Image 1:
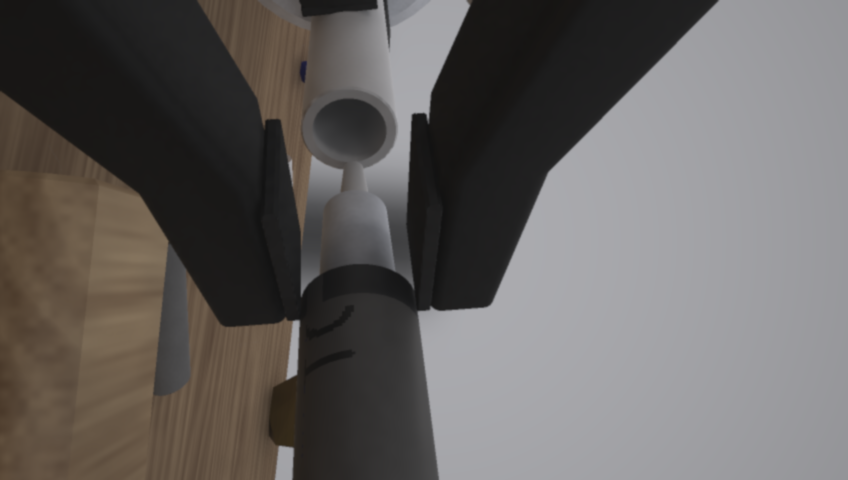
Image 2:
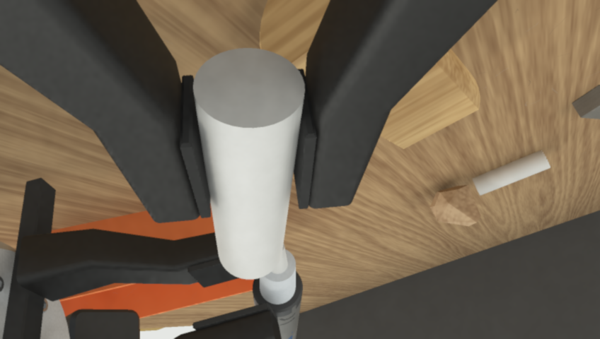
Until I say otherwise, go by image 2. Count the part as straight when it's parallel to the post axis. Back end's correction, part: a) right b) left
b
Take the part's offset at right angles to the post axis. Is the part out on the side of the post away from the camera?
No
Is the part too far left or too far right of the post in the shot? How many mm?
Left, 6.3 mm
